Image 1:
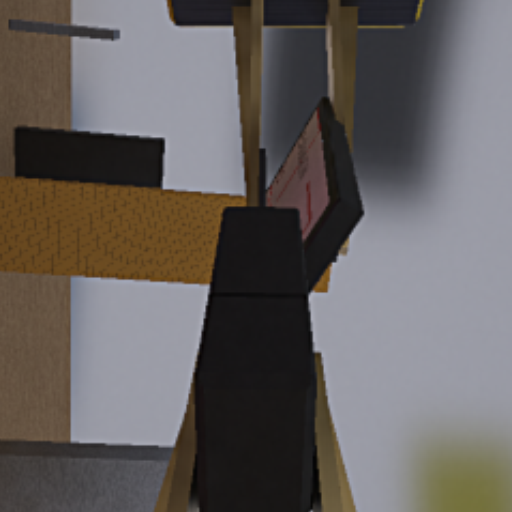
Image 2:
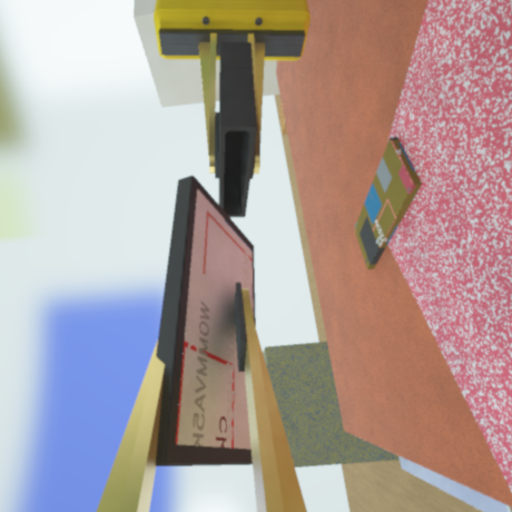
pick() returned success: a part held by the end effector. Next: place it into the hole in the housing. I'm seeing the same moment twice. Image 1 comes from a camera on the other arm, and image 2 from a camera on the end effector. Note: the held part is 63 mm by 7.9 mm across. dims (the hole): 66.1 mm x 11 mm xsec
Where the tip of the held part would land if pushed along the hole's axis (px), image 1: (289, 350)
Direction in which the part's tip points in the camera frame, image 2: [0.03, -0.85, 0.53]
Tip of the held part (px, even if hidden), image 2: (220, 216)
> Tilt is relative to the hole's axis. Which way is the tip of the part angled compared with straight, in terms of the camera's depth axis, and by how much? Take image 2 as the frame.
Away from the camera, 2°
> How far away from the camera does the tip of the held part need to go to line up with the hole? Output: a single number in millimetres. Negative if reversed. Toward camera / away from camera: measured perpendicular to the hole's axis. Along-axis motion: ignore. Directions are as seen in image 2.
1
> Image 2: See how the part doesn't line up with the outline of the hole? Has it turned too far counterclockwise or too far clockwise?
counterclockwise
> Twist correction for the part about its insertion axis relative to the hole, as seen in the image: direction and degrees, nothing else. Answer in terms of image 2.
clockwise 28°
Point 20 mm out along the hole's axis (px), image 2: (235, 213)
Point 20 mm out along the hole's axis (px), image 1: (261, 308)
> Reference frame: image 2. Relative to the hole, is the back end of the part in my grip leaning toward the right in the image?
No
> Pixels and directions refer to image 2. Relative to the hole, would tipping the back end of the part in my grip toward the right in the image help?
Yes
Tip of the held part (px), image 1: (287, 302)
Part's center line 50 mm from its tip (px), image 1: (288, 222)
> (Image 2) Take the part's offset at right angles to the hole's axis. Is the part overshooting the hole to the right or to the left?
left
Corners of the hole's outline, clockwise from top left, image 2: (225, 130), (250, 130), (241, 215), (222, 215)
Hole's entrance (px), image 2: (234, 179)
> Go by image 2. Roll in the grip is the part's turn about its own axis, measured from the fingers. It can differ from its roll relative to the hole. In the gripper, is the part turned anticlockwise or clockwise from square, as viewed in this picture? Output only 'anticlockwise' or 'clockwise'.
anticlockwise
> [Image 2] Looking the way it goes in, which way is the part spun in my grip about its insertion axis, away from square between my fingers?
Counterclockwise
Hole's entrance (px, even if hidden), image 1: (259, 351)
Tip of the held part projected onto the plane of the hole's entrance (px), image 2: (221, 179)
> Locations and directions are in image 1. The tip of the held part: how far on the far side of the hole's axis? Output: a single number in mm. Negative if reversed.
0
